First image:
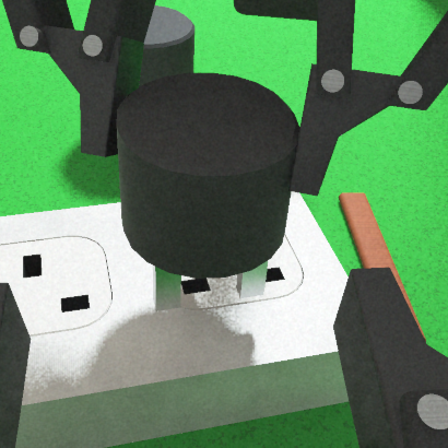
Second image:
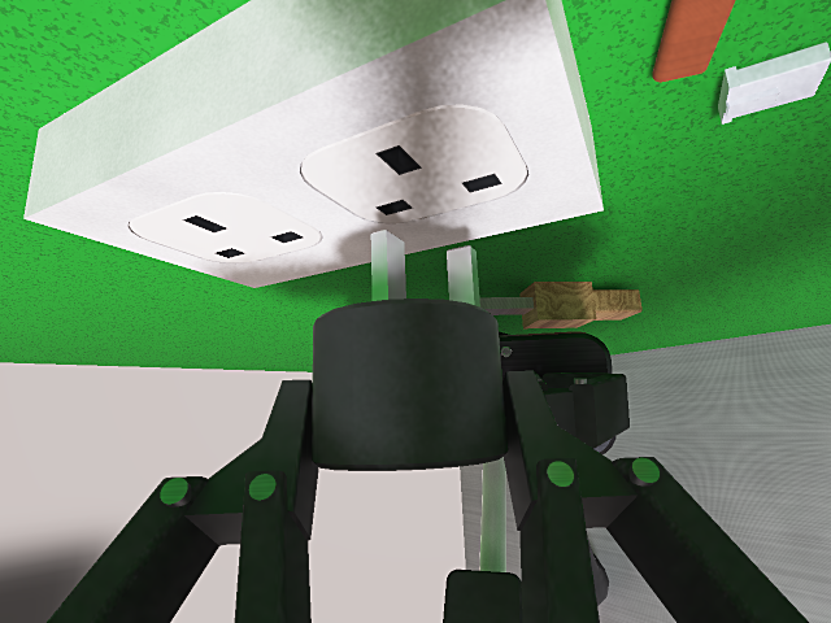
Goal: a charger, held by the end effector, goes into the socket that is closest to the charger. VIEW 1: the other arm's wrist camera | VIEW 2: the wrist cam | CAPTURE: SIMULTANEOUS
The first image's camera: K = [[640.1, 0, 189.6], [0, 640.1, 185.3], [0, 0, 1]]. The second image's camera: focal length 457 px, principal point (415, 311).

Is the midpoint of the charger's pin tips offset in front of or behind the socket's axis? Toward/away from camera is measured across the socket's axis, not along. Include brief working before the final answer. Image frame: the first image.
The first image: tip at (200, 272), socket at (224, 257)
The second image: tip at (404, 246), socket at (416, 177)
Let g be the gap along the axis, d the offset away from the first image's camera, and s the offset to the right in the first image
s ≈ -6.5 mm
In the first image it looks -4.6 mm out along the axis: 0.73 g + 0.69 d + 0.02 s = -4.6
In the second image it looks 15.7 mm out along the axis: 0.87 g - 0.49 d - 0.08 s = 15.7
Solving: g = 8.6 mm, d = -15.6 mm
Answer: In front
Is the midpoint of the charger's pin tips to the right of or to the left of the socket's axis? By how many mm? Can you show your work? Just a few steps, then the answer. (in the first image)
Tip at (200, 272), socket at (224, 257)
Gap along the axis ≈ 8.7 mm
Pushed straight in, it lands at (199, 295)
Its miss has a component of 22.8 px to the left
Scale that way ≈ 3.49 px/mm
Offset = 22.8 / 3.49 = 6.5 mm
Answer: Left, 6.5 mm
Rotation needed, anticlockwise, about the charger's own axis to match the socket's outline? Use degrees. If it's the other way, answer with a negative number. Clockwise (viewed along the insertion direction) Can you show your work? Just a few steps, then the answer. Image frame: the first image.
Across its tip, its midline runs from (148, 280) to (250, 265)
Matched to the socket, that would run from (148, 280) to (250, 265)
So it's rolled about 0°
Answer: 0
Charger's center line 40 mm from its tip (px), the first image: (205, 149)
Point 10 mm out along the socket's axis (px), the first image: (226, 232)
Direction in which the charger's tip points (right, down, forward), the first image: [-0.02, 0.80, 0.60]
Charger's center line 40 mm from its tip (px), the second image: (410, 416)
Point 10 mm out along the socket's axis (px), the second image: (418, 221)
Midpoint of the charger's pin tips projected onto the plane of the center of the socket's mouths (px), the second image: (402, 213)
